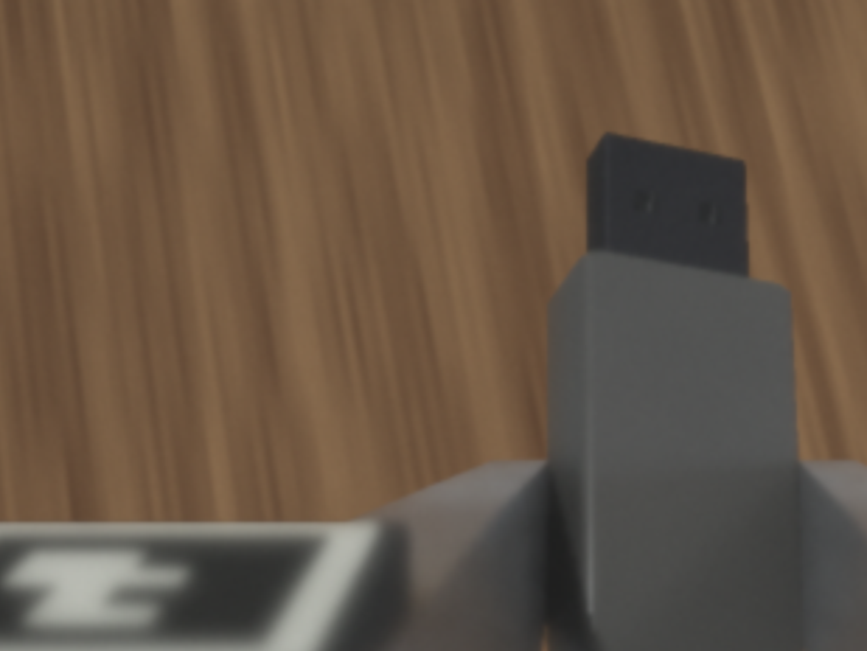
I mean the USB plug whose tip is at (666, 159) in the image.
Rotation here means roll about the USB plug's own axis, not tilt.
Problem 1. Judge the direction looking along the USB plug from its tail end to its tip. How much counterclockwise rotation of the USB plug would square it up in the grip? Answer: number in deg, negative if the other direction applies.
22
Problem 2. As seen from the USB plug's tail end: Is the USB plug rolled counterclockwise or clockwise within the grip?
clockwise
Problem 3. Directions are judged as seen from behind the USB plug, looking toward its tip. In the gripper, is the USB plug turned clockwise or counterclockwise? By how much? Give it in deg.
22 degrees clockwise
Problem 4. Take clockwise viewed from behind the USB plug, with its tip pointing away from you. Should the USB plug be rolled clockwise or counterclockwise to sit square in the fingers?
counterclockwise
